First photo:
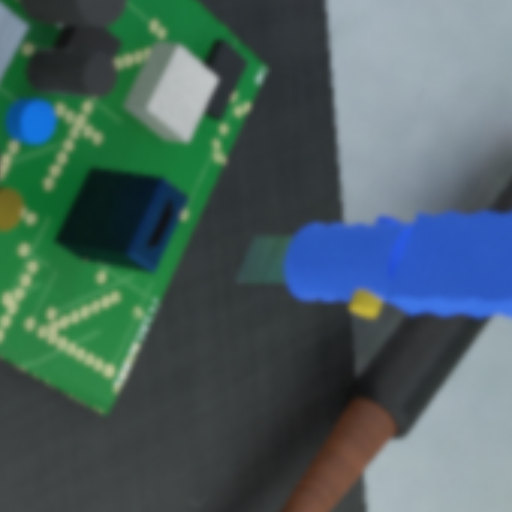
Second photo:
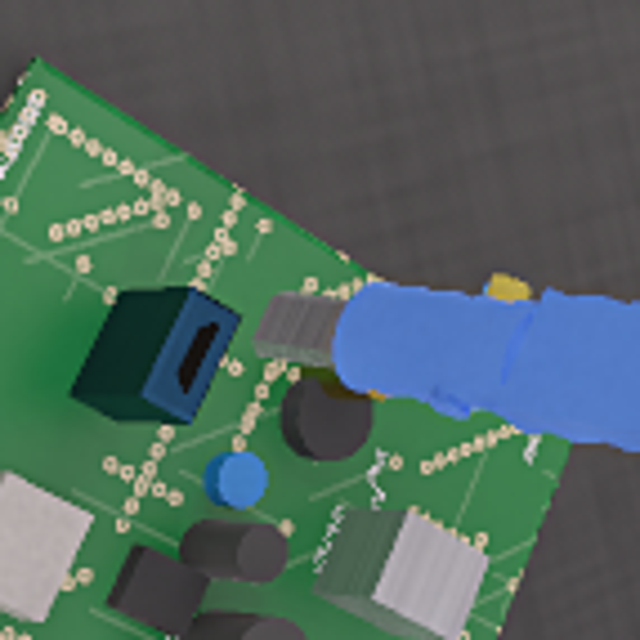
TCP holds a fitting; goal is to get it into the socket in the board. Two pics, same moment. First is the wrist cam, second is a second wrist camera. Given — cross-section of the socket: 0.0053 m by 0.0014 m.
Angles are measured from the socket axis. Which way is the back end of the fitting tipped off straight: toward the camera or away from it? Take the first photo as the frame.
The back end is tipped toward the camera.

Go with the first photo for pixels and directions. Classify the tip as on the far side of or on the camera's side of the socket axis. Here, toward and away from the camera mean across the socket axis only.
far side

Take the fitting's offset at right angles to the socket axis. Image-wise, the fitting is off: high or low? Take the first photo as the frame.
Low

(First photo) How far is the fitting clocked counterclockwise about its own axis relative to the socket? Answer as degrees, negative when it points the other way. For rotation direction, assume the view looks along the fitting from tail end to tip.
0

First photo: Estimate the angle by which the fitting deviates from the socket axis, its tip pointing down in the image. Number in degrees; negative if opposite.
6

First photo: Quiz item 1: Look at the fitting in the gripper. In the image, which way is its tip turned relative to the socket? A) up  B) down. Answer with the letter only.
B
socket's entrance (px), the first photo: (161, 225)
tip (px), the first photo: (248, 260)
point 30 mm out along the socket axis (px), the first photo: (416, 266)
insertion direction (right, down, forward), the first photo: [-0.86, -0.07, 0.50]
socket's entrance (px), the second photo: (195, 354)
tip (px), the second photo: (266, 320)
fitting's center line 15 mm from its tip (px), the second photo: (441, 346)
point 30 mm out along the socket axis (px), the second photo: (470, 349)
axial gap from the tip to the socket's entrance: 10.2 mm
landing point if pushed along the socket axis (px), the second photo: (182, 323)
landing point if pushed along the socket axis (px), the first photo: (167, 247)

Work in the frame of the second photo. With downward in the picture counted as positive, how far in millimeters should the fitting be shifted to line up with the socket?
+2.1 mm

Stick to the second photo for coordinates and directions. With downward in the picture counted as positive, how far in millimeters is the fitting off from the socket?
-2.1 mm

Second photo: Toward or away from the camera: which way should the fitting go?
Away from the camera

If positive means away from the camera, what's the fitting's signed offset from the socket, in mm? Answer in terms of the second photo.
-1.0 mm
